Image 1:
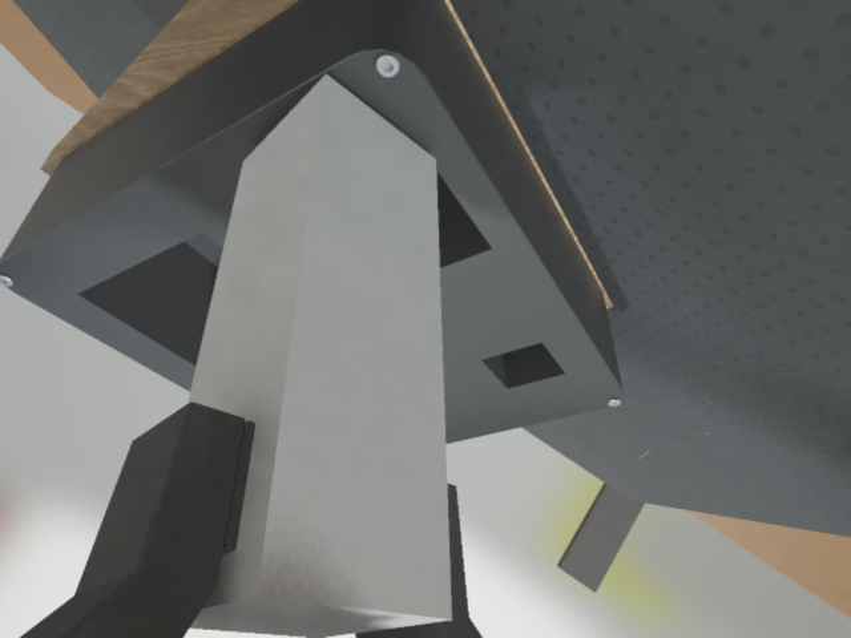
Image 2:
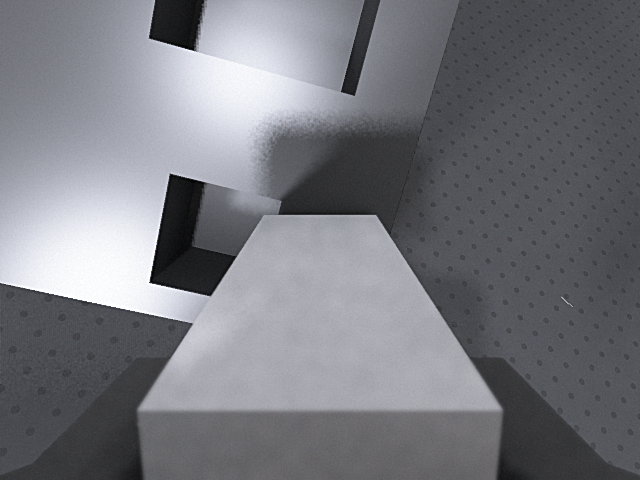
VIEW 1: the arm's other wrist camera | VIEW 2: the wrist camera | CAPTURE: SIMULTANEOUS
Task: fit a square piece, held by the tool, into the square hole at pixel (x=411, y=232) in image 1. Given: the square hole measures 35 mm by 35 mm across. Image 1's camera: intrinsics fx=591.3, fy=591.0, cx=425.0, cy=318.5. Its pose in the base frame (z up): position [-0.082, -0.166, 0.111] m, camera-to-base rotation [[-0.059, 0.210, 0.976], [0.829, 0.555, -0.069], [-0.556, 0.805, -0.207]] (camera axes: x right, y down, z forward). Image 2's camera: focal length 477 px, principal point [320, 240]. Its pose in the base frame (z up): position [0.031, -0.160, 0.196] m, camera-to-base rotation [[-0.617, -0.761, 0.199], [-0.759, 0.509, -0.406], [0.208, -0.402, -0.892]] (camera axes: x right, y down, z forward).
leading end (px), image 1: [339, 160]
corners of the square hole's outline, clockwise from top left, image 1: [325, 215], [433, 165], [492, 248], [393, 285]
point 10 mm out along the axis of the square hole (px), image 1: [409, 258]
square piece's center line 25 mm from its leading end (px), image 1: [332, 236]
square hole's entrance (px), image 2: [216, 242]
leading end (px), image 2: [319, 268]
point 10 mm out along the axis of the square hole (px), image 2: [211, 251]
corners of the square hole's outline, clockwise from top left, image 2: [169, 173], [285, 201], [259, 307], [149, 283]
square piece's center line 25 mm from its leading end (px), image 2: [319, 296]
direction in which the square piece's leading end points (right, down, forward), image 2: [0.00, -0.23, 0.97]
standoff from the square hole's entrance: 3 mm
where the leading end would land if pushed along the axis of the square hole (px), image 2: [319, 265]
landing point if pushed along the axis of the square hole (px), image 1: [341, 151]
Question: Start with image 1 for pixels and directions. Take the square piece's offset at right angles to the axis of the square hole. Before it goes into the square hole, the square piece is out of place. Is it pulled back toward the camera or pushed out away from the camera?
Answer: Pulled back
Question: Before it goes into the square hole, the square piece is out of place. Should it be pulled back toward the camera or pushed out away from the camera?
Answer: Pushed out
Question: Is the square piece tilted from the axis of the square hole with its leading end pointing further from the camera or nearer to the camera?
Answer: nearer
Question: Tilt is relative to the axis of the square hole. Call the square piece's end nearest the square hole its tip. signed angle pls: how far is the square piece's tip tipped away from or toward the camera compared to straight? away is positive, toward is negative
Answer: -3°
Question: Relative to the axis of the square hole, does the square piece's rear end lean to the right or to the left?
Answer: right
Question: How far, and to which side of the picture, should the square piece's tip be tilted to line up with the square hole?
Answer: 3° to the right
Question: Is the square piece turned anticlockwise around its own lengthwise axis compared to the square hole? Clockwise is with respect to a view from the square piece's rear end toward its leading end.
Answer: yes
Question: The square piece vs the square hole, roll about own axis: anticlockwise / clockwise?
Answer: anticlockwise
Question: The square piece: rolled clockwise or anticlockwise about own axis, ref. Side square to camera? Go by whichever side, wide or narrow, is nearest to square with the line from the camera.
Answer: clockwise
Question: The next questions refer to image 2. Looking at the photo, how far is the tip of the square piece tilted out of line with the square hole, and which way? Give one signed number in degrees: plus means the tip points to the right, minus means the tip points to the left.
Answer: 4°
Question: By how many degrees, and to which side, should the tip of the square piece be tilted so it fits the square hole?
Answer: 4° to the left
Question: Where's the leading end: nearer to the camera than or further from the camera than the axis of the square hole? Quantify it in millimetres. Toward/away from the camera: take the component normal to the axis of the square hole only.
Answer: 2 mm further
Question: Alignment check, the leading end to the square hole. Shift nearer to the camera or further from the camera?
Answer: nearer
